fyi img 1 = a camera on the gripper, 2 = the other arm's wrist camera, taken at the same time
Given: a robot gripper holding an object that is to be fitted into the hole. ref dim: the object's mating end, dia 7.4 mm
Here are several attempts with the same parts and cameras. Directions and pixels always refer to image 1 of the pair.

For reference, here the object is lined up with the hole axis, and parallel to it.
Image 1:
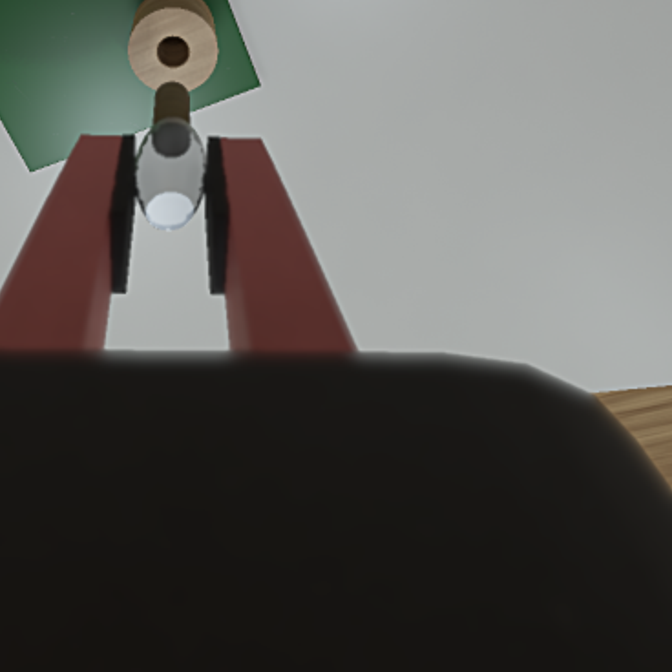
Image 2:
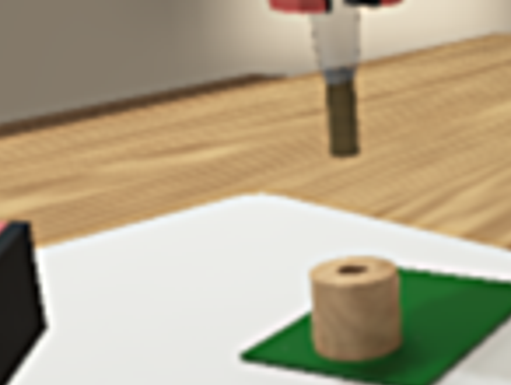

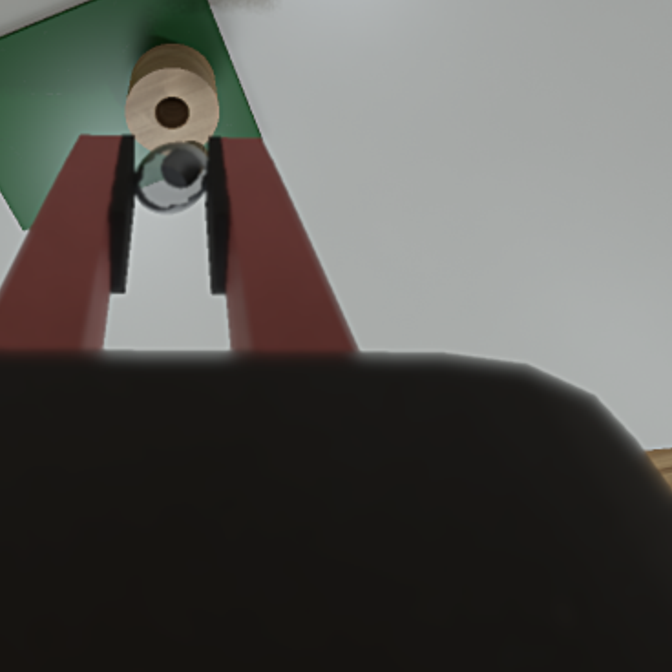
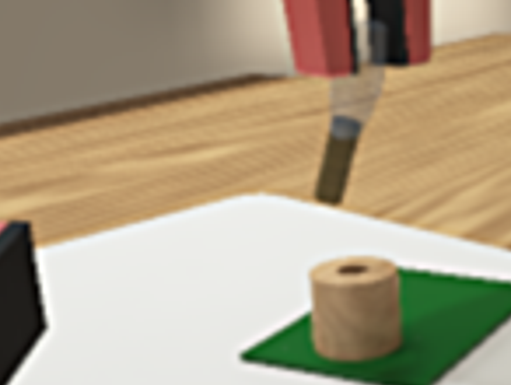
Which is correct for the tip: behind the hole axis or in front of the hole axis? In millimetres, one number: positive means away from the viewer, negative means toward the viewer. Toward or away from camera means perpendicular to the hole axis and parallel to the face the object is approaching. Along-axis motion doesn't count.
+2.6
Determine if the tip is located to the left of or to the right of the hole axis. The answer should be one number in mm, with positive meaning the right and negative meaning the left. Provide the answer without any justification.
+4.3
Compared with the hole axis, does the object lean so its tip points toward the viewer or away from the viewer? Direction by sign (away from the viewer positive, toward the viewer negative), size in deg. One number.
+19.8
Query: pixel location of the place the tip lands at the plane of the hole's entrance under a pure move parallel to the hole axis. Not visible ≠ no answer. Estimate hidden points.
[190, 122]

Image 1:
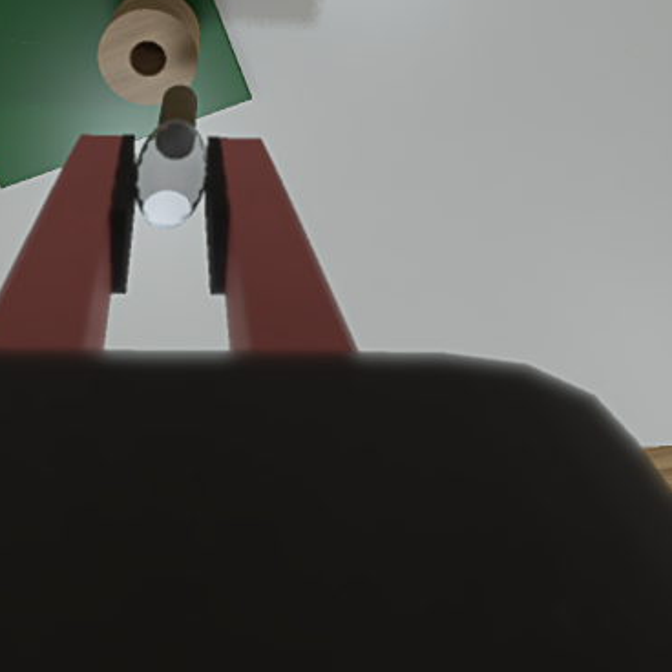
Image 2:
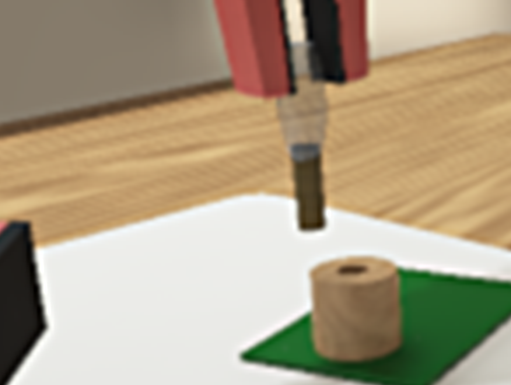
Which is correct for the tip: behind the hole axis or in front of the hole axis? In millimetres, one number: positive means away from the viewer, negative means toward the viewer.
+3.9
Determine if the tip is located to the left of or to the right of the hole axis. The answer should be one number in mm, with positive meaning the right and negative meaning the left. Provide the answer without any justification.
+8.6
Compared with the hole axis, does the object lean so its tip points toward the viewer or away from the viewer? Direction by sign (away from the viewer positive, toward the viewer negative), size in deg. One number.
0.0
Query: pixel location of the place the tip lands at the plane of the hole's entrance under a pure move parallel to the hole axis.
[182, 81]

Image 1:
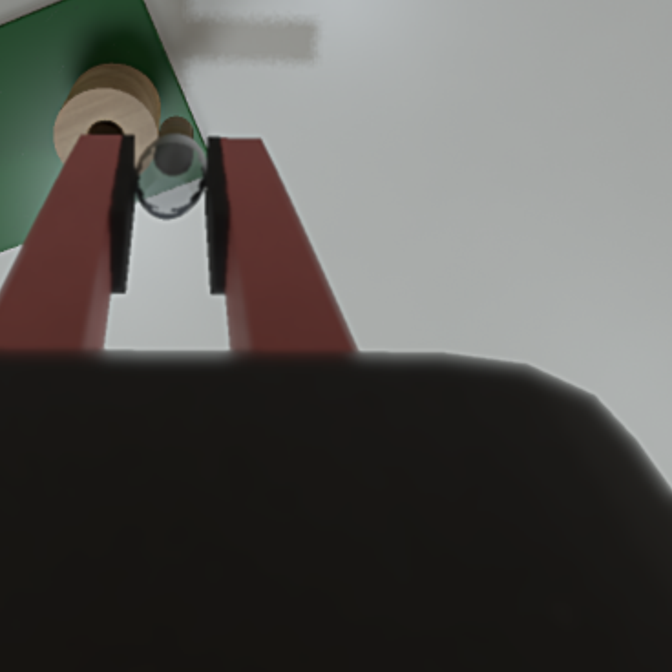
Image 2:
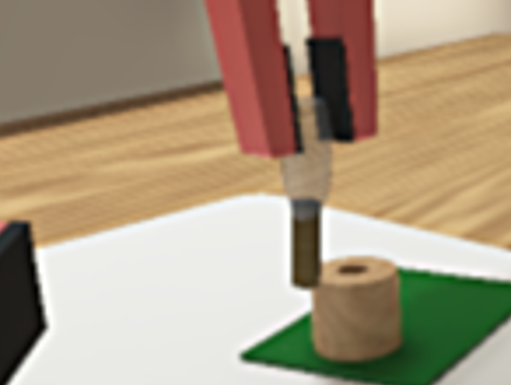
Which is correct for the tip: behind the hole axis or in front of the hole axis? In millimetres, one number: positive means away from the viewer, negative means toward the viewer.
-4.1
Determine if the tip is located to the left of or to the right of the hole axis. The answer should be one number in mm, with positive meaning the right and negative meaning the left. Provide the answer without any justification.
+14.8
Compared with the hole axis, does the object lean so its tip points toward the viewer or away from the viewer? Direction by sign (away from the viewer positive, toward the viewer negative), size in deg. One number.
+7.9
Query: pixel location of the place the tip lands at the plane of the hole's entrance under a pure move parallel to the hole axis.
[176, 131]
